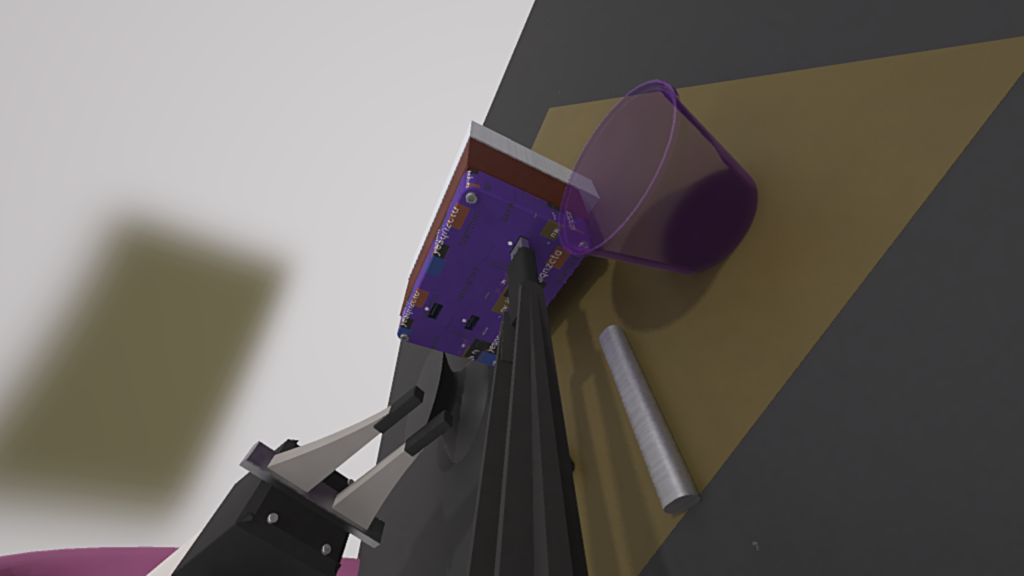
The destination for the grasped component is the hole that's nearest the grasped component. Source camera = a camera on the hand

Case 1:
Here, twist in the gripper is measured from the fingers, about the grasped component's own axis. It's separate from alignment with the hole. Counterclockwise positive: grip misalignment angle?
-5°
